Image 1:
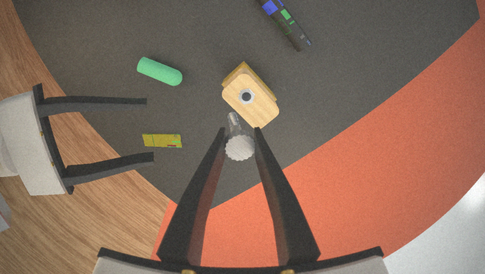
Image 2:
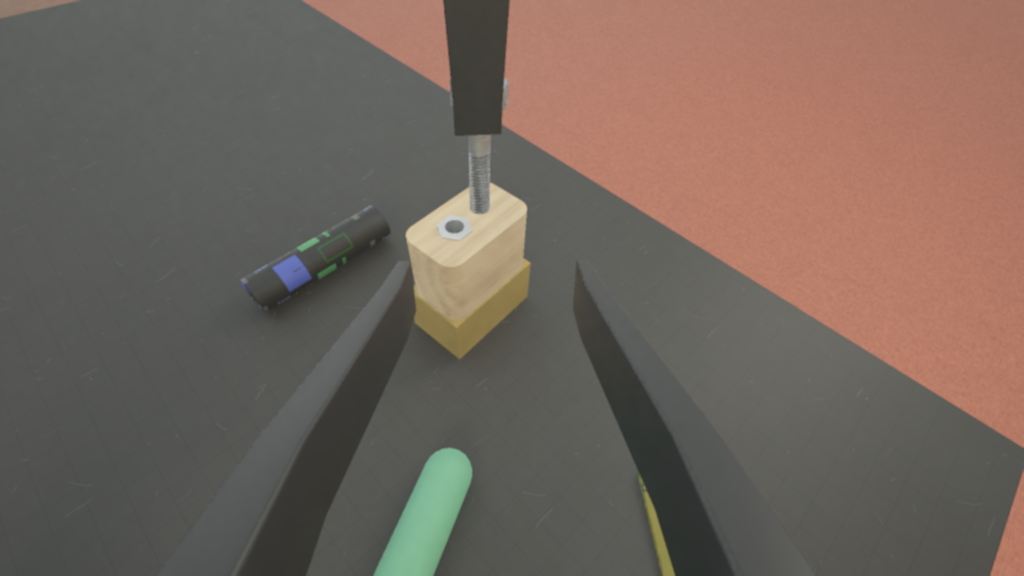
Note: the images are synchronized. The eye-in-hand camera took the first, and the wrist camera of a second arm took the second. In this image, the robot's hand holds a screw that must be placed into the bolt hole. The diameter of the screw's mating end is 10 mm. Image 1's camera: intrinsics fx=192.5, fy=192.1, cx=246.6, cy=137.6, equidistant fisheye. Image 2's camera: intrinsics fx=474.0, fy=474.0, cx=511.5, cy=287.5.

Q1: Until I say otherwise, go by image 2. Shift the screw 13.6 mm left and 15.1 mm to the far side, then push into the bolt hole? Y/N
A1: No. Tilt the screw's back end 9° to the near side, pivoting on its tip. Then make that move, and slide it straight in.
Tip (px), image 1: (232, 116)
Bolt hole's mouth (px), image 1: (246, 96)
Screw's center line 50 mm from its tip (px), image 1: (238, 140)
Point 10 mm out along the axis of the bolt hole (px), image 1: (246, 99)
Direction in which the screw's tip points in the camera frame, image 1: [-0.17, -0.50, 0.85]
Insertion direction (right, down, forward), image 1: [-0.02, -0.49, 0.87]
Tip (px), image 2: (479, 209)
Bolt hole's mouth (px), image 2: (454, 226)
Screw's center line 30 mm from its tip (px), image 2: (479, 152)
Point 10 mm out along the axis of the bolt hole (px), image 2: (453, 213)
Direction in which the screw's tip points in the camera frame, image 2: [-0.04, 0.73, 0.68]
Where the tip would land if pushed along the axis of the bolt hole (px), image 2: (480, 245)
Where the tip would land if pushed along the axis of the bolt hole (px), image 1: (233, 107)

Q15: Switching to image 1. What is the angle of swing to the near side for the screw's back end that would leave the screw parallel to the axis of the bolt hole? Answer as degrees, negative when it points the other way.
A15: 1

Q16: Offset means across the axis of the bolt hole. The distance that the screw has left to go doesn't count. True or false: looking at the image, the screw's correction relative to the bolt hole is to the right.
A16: True
